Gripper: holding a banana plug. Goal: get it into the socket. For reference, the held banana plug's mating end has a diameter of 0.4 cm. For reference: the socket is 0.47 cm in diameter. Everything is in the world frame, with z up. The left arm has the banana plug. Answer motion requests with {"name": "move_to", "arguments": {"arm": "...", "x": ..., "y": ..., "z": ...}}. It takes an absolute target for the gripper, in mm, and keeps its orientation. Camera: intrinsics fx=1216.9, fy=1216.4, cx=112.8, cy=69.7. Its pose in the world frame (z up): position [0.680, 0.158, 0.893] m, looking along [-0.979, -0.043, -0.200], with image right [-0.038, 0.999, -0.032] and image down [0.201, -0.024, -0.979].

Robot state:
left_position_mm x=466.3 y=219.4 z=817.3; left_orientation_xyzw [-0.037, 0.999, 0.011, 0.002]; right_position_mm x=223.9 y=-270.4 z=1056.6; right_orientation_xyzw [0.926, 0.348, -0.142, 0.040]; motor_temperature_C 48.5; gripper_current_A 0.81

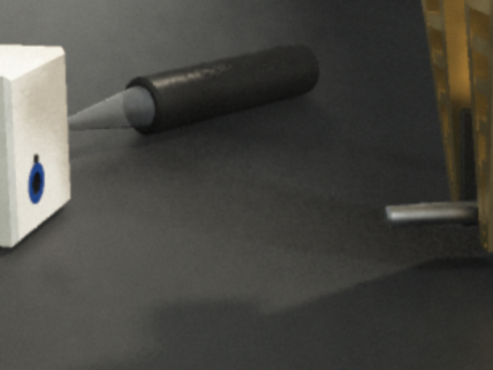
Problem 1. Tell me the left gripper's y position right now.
219.4
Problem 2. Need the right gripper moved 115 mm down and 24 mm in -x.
{"name": "move_to", "arguments": {"arm": "right", "x": 199.9, "y": -270.4, "z": 941.6}}
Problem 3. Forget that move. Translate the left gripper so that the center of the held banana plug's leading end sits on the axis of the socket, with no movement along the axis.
{"name": "move_to", "arguments": {"arm": "left", "x": 464.0, "y": 220.1, "z": 818.0}}
